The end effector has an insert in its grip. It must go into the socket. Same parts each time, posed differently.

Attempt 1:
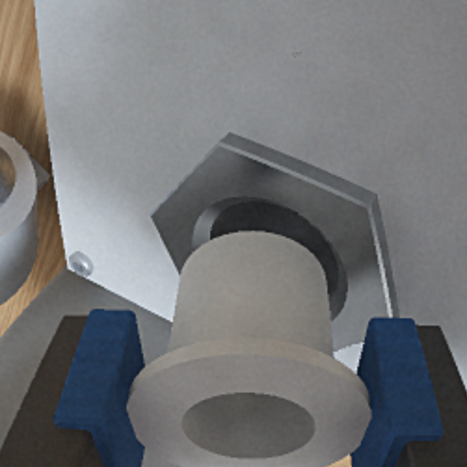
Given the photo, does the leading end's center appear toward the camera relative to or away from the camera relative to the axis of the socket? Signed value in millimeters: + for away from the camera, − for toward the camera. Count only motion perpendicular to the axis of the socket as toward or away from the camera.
0.0
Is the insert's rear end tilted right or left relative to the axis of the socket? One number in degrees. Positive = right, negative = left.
22.4
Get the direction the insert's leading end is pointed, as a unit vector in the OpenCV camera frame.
[0.07, -0.77, 0.63]

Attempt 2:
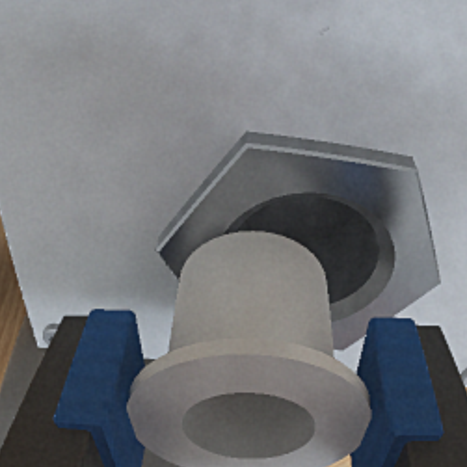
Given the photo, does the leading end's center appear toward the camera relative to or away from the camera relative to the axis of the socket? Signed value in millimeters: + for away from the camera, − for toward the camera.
3.3
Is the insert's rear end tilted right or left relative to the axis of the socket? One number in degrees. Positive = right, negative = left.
-0.3
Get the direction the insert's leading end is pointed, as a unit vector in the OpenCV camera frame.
[0.07, -0.77, 0.63]

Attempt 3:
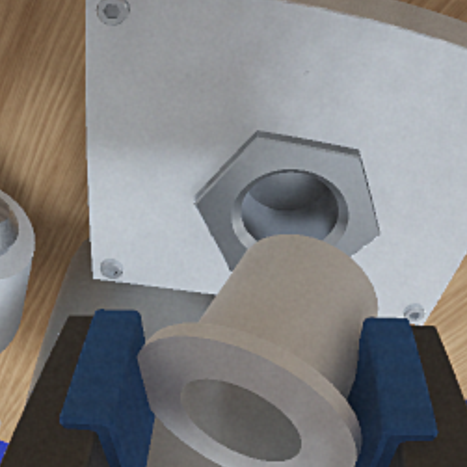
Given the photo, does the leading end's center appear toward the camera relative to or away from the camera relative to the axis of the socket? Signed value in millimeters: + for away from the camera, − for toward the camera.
-15.3
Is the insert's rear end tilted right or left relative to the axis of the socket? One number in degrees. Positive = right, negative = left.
-22.2
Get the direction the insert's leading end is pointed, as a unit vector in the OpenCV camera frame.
[0.45, -0.70, 0.55]

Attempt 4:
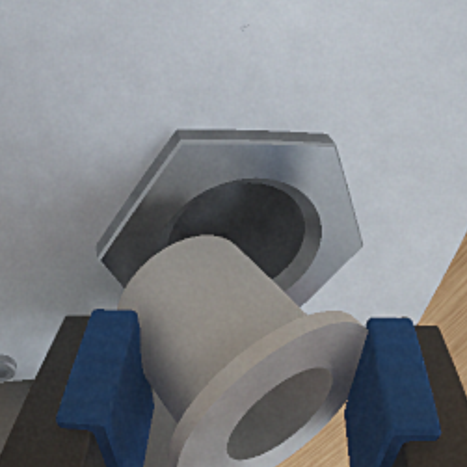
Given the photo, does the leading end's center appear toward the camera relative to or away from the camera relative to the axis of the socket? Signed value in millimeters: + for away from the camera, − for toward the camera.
0.5
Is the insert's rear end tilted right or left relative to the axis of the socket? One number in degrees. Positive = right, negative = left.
19.0
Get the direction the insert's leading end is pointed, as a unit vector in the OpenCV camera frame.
[-0.53, -0.64, 0.55]

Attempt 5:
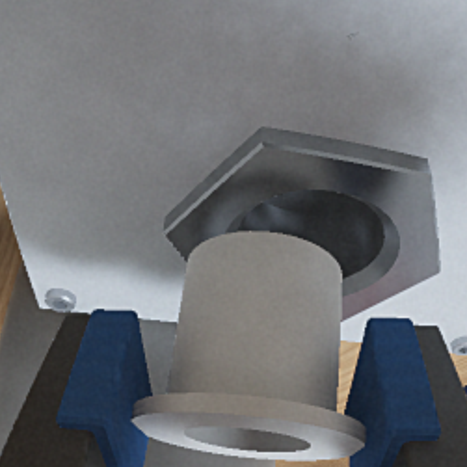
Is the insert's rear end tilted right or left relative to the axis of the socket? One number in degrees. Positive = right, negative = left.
-4.6
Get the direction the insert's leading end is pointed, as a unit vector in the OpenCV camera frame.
[0.13, -0.93, 0.35]

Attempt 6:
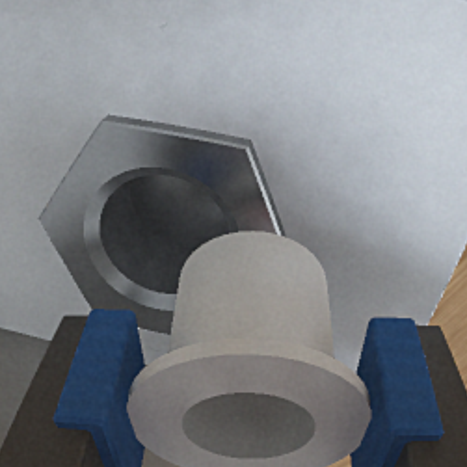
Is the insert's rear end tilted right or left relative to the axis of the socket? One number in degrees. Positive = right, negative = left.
9.4
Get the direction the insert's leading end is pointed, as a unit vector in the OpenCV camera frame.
[0.07, -0.77, 0.63]

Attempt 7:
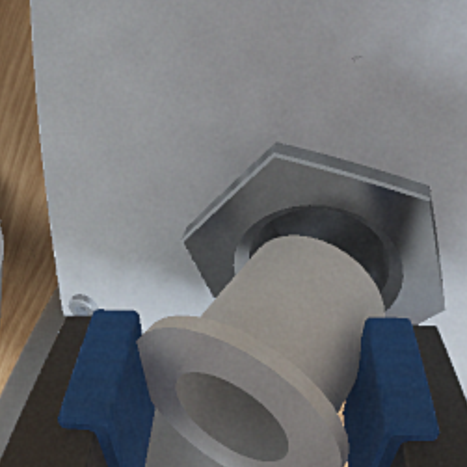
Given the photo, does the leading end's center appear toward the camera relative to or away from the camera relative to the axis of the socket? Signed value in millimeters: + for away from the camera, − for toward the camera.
0.0
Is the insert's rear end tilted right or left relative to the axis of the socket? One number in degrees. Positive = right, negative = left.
-19.9
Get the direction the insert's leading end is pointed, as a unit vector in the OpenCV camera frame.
[0.54, -0.66, 0.52]

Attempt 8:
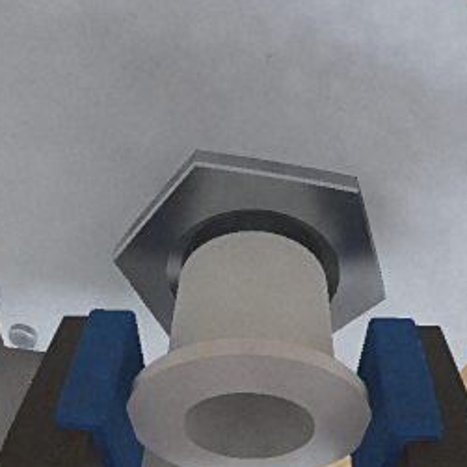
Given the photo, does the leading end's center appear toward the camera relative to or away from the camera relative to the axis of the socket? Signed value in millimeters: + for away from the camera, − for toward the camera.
0.0
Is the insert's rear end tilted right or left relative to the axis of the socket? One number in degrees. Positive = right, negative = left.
0.0
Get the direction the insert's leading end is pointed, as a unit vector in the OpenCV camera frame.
[0.07, -0.77, 0.63]
